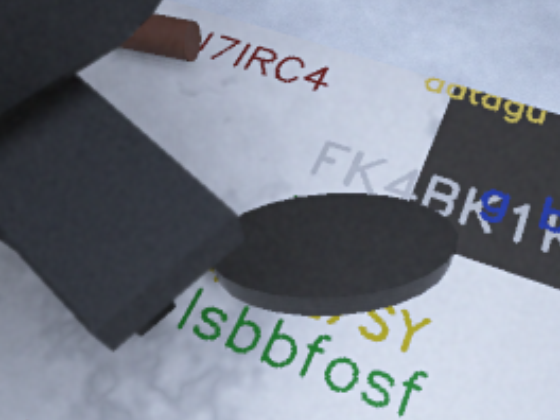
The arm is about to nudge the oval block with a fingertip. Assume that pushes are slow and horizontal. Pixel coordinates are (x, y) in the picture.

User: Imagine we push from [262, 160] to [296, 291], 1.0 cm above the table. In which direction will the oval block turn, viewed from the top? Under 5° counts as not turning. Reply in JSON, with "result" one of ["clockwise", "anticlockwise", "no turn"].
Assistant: {"result": "anticlockwise"}
